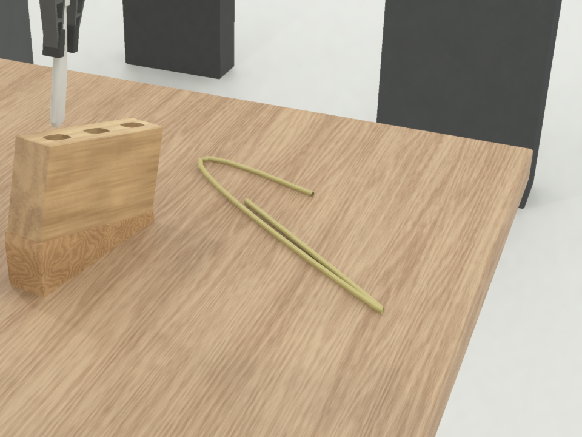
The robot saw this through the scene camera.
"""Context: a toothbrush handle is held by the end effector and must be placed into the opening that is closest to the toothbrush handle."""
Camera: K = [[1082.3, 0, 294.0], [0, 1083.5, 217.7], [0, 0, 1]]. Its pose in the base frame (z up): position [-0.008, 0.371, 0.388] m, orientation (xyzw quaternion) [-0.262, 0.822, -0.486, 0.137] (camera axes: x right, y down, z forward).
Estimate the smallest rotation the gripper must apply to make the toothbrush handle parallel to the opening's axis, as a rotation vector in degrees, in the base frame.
[4, 0, 0]
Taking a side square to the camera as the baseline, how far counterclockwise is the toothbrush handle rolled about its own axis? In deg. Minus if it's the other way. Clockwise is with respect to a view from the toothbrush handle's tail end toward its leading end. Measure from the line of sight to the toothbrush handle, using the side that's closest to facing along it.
-22
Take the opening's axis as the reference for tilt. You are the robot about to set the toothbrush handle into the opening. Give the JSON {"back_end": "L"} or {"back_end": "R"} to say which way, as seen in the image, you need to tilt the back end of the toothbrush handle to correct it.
{"back_end": "R"}
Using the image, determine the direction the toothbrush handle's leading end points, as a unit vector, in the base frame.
[-0.02, 0.19, -0.98]
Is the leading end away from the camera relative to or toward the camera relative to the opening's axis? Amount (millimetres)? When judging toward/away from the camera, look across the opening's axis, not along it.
Hard to tell from this view: somewhere between 5 mm toward and 7 mm away. I'd look again from closer, or from another side.
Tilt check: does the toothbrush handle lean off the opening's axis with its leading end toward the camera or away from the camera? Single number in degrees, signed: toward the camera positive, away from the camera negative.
-3
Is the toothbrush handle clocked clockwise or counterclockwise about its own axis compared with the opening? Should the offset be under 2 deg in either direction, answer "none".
counterclockwise
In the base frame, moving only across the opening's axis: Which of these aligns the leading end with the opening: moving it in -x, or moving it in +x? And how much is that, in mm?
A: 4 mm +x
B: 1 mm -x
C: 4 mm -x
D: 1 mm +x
D
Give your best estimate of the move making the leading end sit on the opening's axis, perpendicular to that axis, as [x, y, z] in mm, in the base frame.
[1.4, -2.5, -0.7]
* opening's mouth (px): (57, 137)
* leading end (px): (57, 125)
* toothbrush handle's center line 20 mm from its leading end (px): (58, 94)
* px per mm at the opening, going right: 1.6
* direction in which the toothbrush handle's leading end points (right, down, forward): [-0.12, 0.93, 0.34]
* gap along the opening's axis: 8 mm
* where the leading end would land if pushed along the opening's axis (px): (55, 138)
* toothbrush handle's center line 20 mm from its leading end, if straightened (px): (60, 94)
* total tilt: 4 deg
